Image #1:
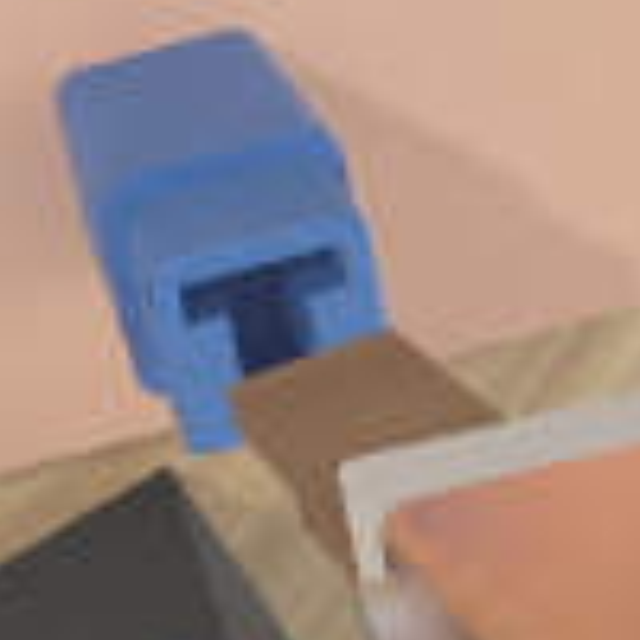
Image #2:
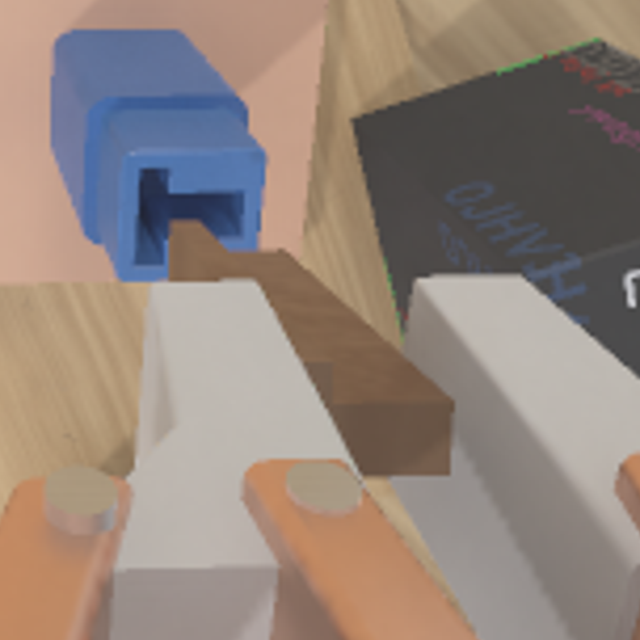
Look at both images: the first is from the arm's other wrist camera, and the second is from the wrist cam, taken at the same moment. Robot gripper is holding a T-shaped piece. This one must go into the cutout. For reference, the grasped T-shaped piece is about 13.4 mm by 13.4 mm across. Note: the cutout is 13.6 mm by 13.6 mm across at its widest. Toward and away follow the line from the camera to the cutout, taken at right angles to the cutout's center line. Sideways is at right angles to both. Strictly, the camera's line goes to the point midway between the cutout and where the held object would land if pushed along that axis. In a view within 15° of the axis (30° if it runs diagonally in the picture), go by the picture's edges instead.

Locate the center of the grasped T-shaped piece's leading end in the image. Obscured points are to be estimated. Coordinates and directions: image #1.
(323, 433)
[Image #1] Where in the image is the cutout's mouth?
(275, 339)
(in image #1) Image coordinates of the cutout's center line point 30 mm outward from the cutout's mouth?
(376, 533)
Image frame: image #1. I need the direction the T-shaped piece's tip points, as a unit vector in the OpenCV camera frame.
[-0.23, -0.31, 0.92]
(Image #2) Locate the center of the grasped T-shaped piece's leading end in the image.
(226, 277)
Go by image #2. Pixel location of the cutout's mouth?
(191, 217)
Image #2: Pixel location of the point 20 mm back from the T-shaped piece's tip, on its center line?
(280, 339)
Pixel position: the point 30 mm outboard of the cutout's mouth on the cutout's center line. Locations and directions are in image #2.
(263, 340)
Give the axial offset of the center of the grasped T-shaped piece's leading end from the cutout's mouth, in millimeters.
16.0 mm
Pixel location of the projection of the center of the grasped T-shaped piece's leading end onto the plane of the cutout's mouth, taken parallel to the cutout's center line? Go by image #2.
(191, 217)
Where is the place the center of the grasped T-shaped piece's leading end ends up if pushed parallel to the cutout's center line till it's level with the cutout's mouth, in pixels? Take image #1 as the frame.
(274, 340)
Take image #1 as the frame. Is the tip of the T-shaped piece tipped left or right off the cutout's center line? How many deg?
Left, 10 degrees
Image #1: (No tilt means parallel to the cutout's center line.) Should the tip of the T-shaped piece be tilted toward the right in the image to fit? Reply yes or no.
yes
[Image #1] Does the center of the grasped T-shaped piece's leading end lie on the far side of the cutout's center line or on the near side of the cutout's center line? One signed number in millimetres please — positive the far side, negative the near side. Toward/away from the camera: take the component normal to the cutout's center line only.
0.0
